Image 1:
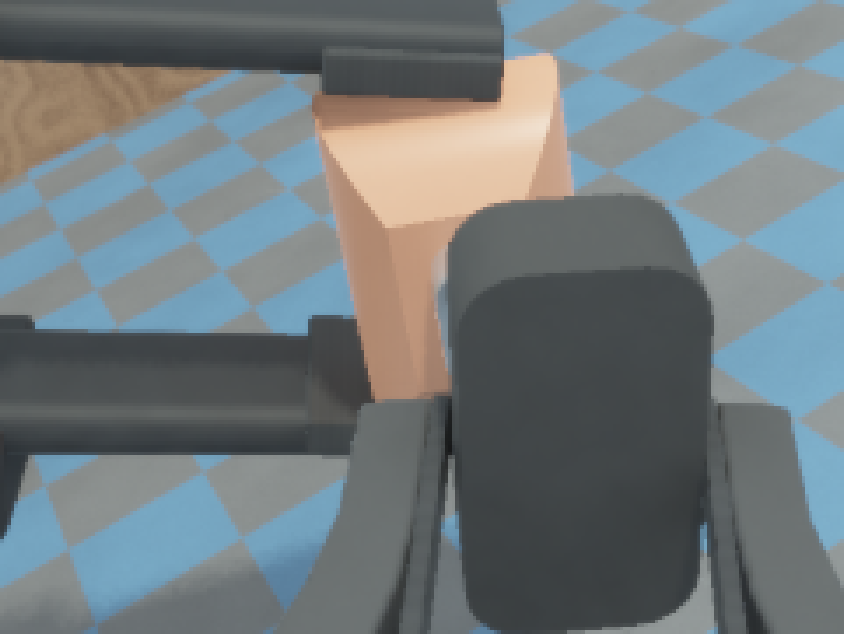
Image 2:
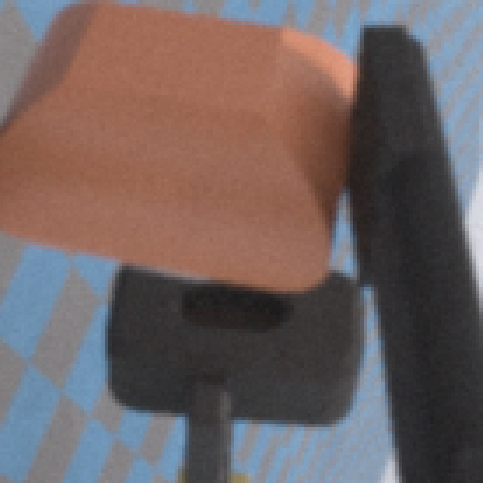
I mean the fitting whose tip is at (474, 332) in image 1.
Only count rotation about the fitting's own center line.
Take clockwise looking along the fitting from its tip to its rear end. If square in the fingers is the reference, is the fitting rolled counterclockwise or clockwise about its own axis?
Counterclockwise
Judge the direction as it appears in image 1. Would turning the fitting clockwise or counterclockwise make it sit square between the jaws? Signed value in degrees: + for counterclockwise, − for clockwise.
-13
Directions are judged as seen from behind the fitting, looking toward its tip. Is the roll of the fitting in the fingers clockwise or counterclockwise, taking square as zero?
Clockwise
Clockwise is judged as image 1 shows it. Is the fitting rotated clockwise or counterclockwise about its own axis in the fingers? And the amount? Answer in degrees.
13° counterclockwise
